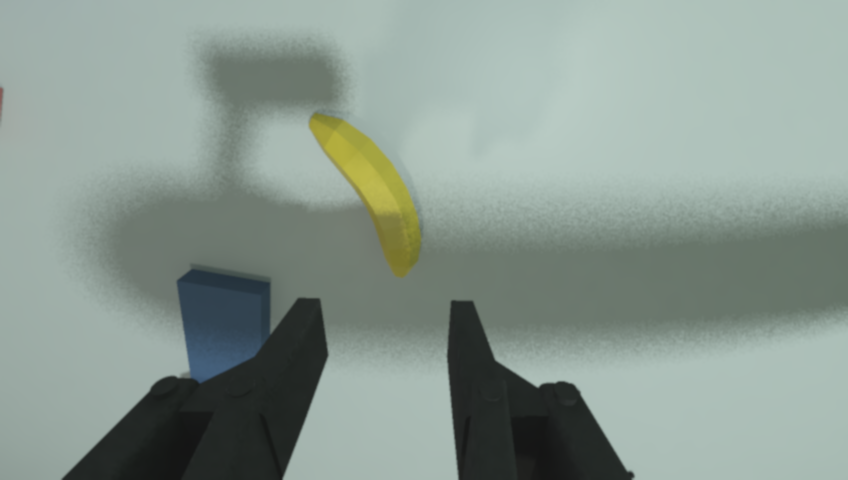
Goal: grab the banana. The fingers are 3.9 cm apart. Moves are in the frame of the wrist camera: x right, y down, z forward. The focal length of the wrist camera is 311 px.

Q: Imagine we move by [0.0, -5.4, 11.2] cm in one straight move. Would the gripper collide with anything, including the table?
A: Yes.

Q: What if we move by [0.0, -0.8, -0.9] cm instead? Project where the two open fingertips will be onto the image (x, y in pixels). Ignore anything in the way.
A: [314, 309] and [451, 311]

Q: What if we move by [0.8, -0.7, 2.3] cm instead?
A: [365, 293] and [465, 295]
